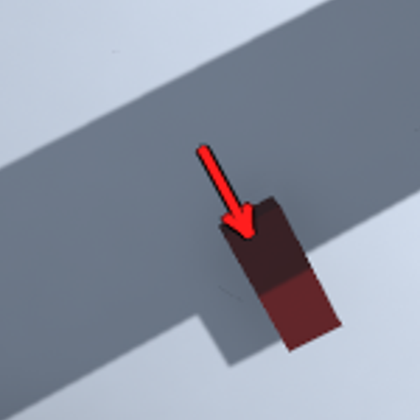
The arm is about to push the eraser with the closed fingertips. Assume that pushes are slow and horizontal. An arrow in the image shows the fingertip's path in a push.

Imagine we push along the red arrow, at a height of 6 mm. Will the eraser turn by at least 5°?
No
